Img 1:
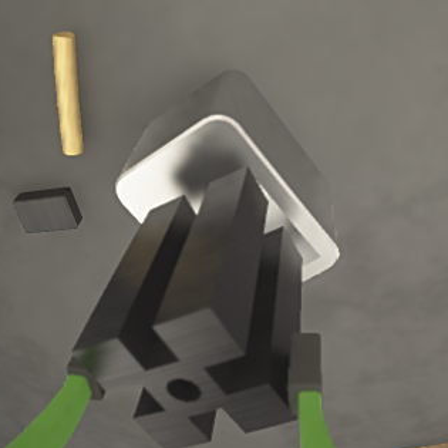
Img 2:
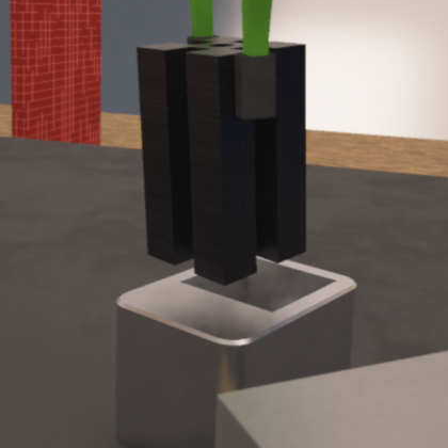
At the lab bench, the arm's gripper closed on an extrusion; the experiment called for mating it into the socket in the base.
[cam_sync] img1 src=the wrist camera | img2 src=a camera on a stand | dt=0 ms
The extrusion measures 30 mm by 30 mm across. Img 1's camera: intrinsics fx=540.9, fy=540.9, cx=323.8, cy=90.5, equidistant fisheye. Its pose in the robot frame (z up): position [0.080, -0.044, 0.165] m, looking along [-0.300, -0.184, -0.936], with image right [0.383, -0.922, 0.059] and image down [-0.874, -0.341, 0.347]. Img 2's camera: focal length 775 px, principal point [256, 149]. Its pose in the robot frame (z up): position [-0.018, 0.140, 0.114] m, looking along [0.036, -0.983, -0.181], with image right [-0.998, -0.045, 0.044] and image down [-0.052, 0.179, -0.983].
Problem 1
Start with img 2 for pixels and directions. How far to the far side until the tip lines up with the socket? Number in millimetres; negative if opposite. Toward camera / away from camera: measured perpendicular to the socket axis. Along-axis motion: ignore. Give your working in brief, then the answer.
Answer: Img 2: tip at [227, 253], socket at [259, 281]
Img 1: tip at [225, 234], socket at [245, 245]
Let g be the gap along the axis, d the offset away from img 2's camera, and s the offset to the right in img 2
s ≈ -9.3 mm
In img 2 it looks 7.0 mm out along the axis: 0.94 g + 0.34 d + 0.01 s = 7.0
In img 1 it looks -5.4 mm across the axis (right is positive): 0.98 d - 0.19 s = -5.4
Solving: g = 10.2 mm, d = -7.3 mm
Answer: +7.3
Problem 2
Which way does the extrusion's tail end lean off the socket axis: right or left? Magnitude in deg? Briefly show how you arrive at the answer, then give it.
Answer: Tip at [227, 253]
50 mm back along its center line: [221, 67]
If it were straight, that would be at [234, 66]
The difference has a component of 12.0 px left
At about 3.94 px/mm, that's 12.0 / 3.94 = 3.0 mm
Its tail end leans asin(3.0 / 50) = 3° that way, so its tip points right
Answer: left, 3°
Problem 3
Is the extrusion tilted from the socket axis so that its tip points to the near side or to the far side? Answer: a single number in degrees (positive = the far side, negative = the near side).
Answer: +4
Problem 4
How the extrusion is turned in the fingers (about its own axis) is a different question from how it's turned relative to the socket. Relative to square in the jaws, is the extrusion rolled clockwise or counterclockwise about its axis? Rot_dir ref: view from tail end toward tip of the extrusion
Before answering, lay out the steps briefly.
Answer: Across its tip, its midline runs from [184, 269] to [265, 238]
Square in the fingers, that would run from [172, 261] to [279, 245]
So it's rolled about 26° counterclockwise
Answer: counterclockwise
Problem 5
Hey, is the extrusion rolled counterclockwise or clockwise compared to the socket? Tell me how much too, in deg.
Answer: clockwise, 8°
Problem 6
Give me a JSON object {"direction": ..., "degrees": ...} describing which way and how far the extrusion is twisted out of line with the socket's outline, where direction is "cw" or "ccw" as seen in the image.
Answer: {"direction": "cw", "degrees": 8}
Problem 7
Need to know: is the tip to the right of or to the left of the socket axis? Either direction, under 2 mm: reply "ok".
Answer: left
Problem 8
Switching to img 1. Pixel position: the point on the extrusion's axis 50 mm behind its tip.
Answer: [189, 369]
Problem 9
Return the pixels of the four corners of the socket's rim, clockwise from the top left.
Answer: [169, 232], [256, 180], [321, 256], [236, 301]
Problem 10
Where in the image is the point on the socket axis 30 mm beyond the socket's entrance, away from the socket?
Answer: [237, 317]
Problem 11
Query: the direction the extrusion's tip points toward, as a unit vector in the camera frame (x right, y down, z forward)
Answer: [-0.02, -0.27, 0.96]
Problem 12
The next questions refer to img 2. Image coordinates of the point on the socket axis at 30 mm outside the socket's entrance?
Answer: [264, 176]
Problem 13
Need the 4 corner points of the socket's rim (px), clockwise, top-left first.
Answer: [179, 281], [249, 255], [337, 280], [272, 312]
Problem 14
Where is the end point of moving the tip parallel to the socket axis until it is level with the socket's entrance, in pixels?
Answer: [225, 289]
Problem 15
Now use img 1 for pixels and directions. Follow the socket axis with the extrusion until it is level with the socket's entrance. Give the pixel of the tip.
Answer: [229, 213]
